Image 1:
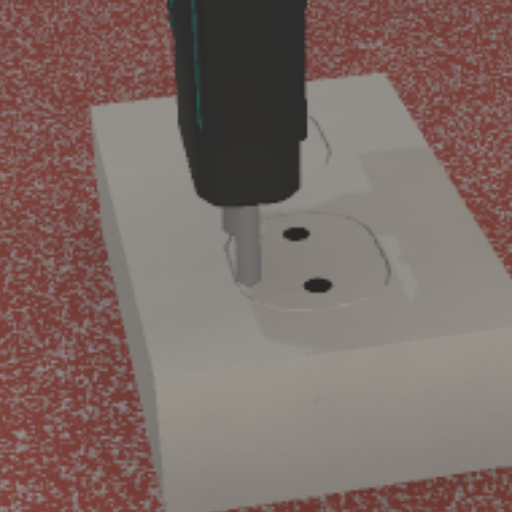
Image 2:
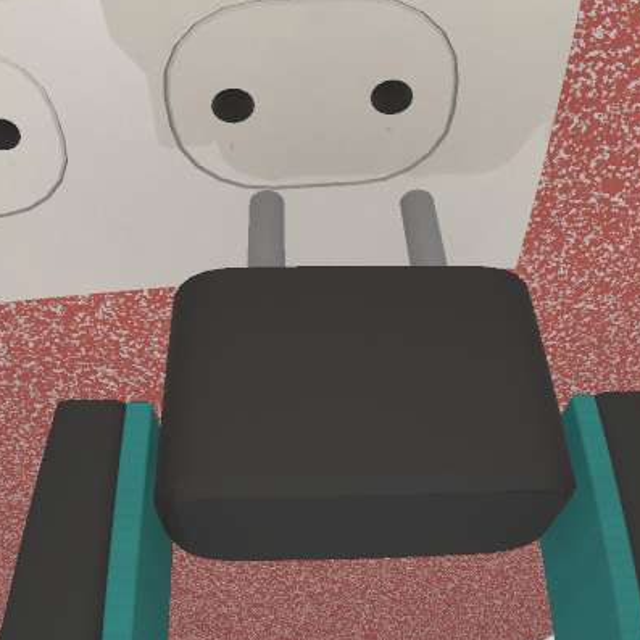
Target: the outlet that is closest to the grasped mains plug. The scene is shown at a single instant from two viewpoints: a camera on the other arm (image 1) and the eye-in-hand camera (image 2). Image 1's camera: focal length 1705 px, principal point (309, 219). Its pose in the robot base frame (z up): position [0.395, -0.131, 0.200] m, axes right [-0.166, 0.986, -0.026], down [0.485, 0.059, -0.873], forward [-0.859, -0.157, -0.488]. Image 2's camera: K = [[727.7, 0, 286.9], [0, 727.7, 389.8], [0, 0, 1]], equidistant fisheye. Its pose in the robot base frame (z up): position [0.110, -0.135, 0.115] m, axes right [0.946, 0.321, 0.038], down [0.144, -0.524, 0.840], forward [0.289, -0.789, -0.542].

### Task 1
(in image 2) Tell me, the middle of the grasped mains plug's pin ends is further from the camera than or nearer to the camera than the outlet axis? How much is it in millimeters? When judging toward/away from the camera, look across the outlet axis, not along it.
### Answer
further, 13 mm

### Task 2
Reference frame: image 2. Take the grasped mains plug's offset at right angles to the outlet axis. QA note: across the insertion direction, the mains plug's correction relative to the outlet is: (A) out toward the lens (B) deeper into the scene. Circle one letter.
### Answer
A

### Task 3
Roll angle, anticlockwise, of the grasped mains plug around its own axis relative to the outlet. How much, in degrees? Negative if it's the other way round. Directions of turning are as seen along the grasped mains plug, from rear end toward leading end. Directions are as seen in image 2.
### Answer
-2

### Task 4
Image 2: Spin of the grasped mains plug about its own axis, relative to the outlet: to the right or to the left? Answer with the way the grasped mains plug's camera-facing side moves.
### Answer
right

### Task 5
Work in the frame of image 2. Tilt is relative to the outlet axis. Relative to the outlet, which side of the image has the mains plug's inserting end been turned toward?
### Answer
Right

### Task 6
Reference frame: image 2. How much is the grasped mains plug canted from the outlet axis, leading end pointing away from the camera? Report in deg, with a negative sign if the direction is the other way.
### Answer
1
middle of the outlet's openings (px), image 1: (306, 259)
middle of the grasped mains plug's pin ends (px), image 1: (241, 254)
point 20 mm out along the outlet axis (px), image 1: (303, 161)
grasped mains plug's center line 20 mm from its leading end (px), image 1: (237, 153)
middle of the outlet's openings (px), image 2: (312, 100)
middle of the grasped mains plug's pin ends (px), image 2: (342, 199)
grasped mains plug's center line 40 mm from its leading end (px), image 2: (365, 488)
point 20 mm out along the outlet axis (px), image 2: (325, 213)
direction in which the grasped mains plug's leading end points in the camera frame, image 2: [-0.01, -0.83, 0.55]
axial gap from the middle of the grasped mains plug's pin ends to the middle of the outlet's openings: 4 mm
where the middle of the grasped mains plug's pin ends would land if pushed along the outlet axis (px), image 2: (339, 176)
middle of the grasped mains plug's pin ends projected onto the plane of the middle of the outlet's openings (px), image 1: (242, 276)
